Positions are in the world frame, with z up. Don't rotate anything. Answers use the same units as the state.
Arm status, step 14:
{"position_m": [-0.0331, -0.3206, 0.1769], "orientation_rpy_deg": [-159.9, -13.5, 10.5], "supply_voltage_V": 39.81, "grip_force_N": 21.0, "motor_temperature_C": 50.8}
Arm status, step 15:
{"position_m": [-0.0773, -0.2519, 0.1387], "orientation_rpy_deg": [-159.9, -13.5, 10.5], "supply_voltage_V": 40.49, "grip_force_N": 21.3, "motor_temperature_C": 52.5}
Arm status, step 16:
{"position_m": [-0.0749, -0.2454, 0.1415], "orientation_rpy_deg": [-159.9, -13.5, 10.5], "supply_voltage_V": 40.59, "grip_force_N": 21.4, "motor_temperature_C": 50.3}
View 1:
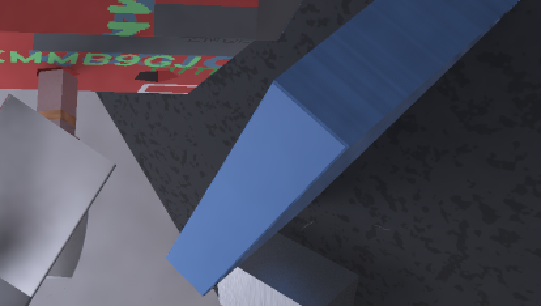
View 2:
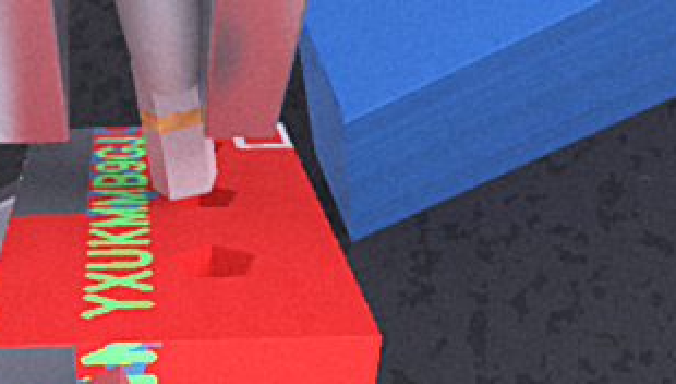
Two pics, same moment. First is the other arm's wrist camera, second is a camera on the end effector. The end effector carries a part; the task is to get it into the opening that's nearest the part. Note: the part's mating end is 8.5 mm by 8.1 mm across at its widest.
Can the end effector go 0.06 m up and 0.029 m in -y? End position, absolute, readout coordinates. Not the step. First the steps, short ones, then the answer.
Now at [-0.0749, -0.2454, 0.1415]
Move by [0.0000, -0.0290, 0.0600]
x: -0.0749 + 0.0000 = -0.0749
y: -0.2454 - 0.0290 = -0.2744
z: 0.1415 + 0.0600 = 0.2015
Final answer: [-0.0749, -0.2744, 0.2015]
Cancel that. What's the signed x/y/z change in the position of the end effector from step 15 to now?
[0.0024, 0.0065, 0.0028]
